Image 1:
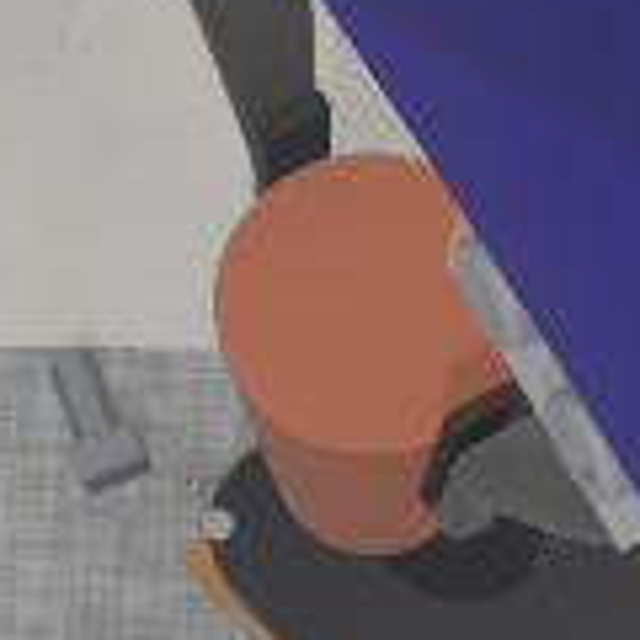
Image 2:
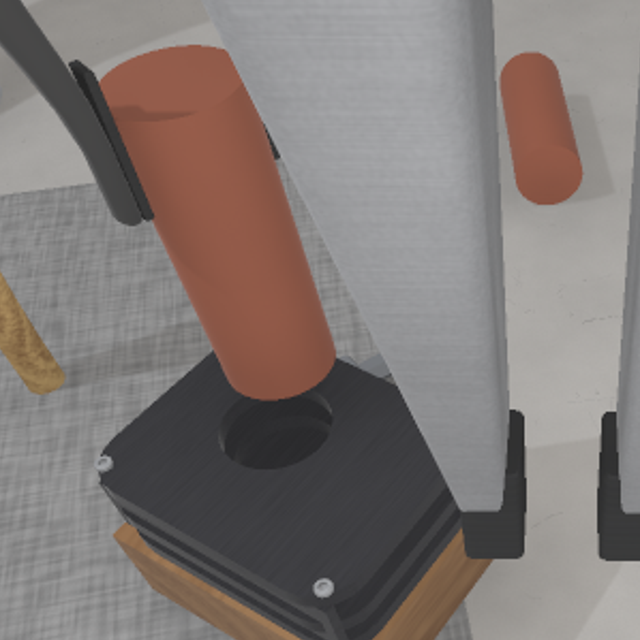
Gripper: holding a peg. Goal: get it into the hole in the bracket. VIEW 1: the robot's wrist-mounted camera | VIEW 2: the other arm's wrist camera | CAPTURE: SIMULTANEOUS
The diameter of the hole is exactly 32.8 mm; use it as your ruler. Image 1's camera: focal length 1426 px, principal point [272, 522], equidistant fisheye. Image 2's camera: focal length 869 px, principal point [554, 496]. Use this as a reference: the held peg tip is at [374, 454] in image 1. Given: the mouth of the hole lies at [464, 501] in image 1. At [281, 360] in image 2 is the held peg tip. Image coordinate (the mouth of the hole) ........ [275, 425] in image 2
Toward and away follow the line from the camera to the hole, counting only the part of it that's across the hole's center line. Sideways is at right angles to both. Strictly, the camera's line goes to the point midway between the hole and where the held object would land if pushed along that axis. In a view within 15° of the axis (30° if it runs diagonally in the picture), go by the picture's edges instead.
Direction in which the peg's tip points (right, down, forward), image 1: [0.07, 0.14, 0.99]

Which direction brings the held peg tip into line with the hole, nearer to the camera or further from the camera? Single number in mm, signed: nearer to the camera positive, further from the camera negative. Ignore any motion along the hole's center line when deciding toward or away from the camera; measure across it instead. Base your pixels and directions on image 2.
13.9
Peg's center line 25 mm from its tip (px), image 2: [254, 293]

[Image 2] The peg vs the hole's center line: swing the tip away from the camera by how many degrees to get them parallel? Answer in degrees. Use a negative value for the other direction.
2
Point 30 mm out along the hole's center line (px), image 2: [246, 351]
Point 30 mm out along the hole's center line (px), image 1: [482, 462]
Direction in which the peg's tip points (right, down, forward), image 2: [0.03, 0.60, 0.80]

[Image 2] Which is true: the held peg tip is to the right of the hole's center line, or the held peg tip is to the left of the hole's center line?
Right

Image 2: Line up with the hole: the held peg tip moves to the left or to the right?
Left
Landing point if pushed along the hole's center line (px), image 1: [372, 468]
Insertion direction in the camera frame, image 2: [0.00, 0.58, 0.81]
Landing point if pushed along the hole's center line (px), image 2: [290, 385]
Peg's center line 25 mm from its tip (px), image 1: [373, 420]

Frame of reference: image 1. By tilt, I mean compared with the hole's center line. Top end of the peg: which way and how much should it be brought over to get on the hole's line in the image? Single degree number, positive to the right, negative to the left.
2°

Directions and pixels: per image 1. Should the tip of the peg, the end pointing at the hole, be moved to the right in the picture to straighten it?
No

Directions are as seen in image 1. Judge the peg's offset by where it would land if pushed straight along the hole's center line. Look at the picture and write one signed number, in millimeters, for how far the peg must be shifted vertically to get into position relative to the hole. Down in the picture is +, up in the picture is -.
+5.7 mm
